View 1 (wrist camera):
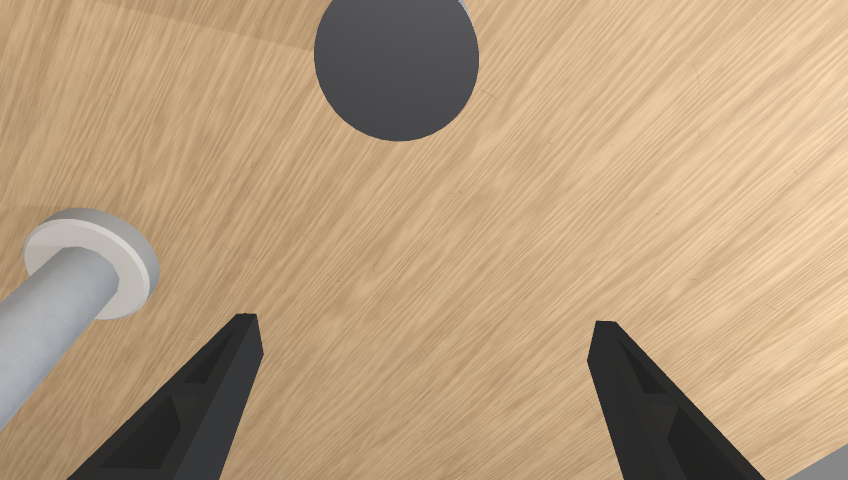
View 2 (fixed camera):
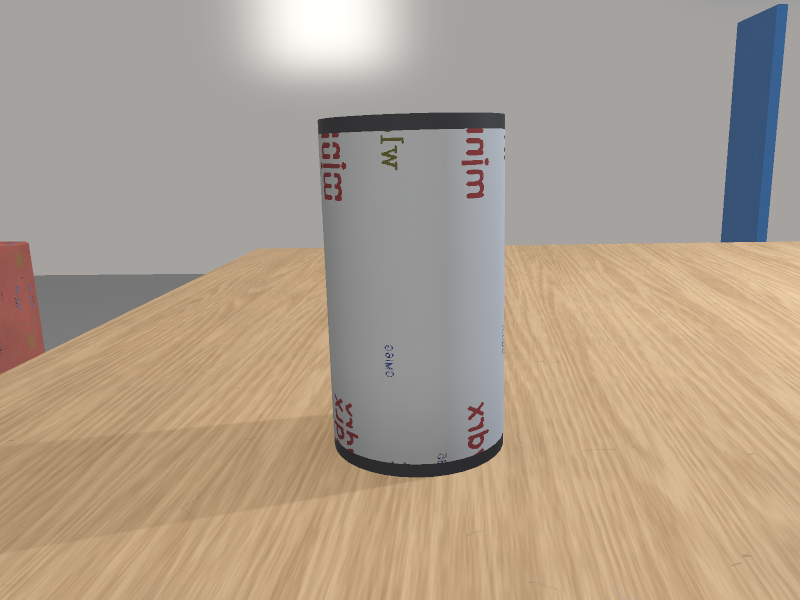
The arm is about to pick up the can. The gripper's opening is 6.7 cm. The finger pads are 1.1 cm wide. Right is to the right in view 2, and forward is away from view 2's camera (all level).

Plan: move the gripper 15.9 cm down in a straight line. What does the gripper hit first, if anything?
The can
